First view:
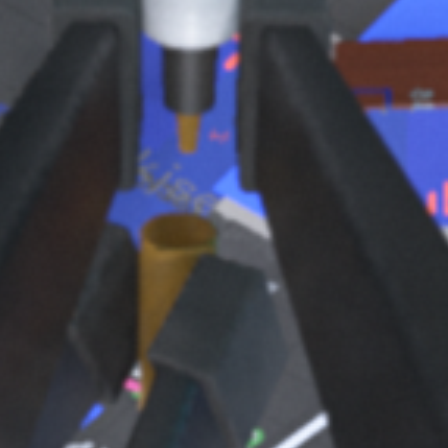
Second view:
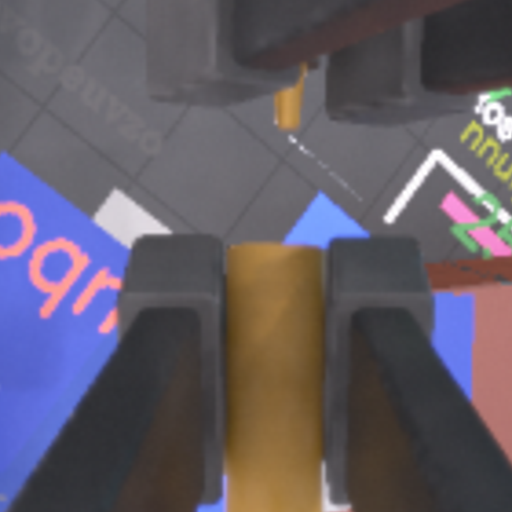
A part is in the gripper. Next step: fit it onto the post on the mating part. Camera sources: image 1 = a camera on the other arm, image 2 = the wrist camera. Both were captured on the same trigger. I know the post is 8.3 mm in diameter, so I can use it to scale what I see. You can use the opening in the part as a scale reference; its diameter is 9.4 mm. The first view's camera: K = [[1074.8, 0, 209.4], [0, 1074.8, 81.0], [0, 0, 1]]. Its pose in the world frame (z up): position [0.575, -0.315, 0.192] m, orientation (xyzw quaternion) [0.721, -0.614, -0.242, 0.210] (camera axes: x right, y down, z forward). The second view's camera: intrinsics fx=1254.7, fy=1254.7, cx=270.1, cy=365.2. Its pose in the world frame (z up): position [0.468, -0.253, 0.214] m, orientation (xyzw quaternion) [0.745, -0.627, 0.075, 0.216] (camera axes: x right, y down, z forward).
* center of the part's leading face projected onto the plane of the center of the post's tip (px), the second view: (275, 128)
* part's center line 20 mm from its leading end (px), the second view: (275, 415)
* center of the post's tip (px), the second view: (288, 128)
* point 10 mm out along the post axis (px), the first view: (186, 209)
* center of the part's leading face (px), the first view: (178, 230)
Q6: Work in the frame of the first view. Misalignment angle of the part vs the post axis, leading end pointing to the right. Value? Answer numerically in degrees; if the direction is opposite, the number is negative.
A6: 0
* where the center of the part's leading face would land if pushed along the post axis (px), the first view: (179, 147)
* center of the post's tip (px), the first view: (188, 150)
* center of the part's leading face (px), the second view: (275, 247)
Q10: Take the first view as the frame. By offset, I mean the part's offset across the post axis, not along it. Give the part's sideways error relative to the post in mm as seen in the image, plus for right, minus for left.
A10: -1 mm
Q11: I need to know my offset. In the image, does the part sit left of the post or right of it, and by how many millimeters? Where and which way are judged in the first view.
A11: Left of it, 1 mm
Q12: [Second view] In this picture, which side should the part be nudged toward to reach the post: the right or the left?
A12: It should be nudged toward the right.
